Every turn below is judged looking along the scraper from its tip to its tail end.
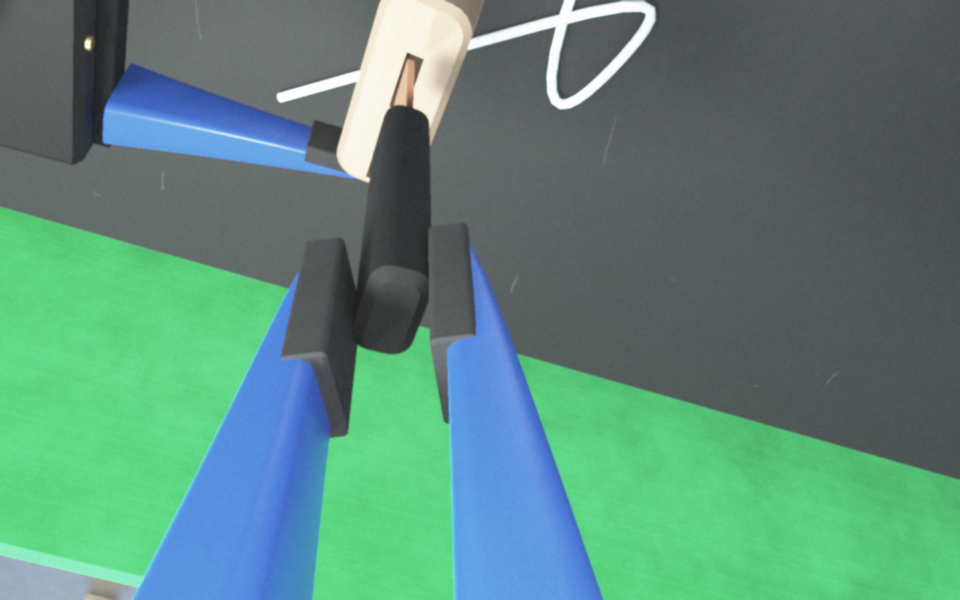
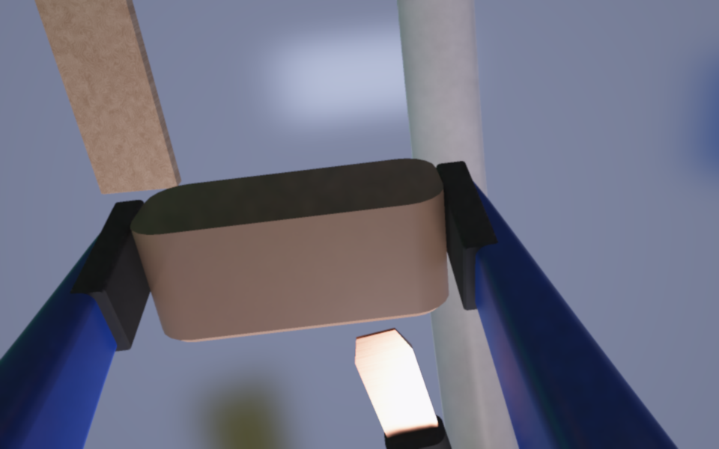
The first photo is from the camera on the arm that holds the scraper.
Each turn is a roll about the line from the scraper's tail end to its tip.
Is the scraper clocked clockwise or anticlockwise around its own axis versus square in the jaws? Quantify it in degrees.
Anticlockwise, 25°

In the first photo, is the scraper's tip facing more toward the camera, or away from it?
Away

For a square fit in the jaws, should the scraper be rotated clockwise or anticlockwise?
Clockwise
